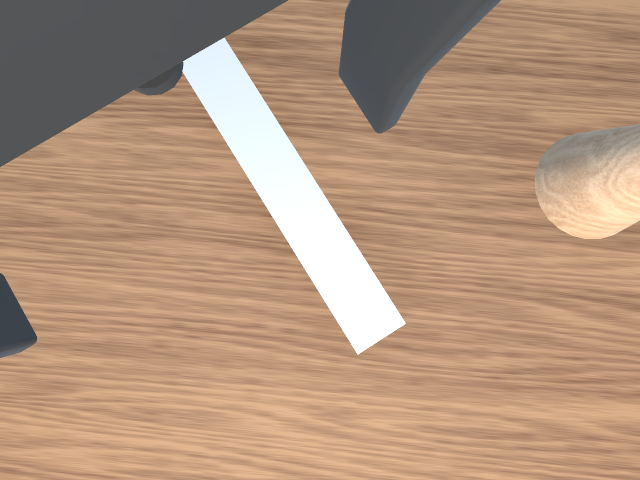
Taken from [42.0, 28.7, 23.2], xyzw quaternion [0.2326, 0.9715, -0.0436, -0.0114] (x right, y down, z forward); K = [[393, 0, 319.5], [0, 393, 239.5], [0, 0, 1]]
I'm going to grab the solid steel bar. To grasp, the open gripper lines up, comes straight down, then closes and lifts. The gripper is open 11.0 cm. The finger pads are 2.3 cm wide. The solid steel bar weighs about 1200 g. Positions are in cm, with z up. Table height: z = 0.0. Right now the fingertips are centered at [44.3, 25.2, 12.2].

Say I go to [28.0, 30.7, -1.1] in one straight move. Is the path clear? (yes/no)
no
